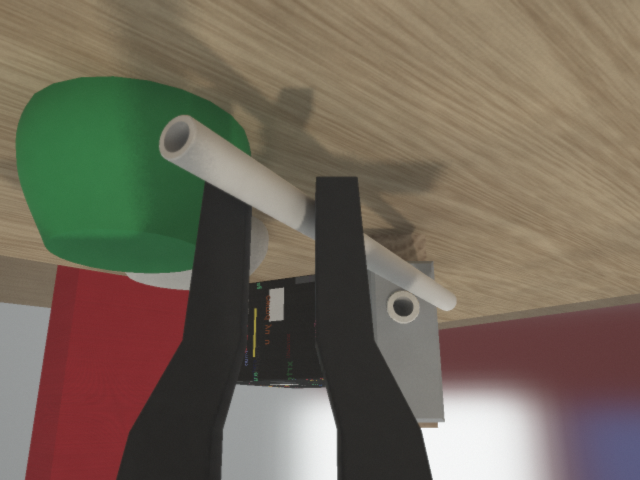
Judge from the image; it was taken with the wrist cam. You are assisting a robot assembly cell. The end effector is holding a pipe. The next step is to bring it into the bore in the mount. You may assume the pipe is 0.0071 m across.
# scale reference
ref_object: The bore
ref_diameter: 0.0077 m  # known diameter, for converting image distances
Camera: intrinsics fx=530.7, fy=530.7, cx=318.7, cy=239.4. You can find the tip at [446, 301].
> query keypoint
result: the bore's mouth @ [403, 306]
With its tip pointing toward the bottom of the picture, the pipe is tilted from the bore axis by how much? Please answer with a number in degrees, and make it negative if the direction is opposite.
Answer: 0
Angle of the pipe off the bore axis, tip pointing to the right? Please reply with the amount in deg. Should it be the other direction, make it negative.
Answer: 30
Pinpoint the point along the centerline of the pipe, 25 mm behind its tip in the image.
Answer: [424, 287]
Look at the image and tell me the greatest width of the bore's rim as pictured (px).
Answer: 21
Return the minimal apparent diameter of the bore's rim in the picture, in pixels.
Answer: 20
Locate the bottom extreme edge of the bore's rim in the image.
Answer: [403, 316]
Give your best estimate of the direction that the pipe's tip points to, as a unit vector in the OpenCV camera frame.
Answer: [0.48, 0.27, 0.83]
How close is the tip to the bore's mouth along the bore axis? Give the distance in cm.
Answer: Can't tell exactly when looking along the axis: roughly 0 to 1.8 cm. A side view would help.
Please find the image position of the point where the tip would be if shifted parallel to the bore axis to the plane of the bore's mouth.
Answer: [439, 306]
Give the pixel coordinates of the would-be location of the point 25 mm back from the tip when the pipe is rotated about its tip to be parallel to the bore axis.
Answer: [467, 285]
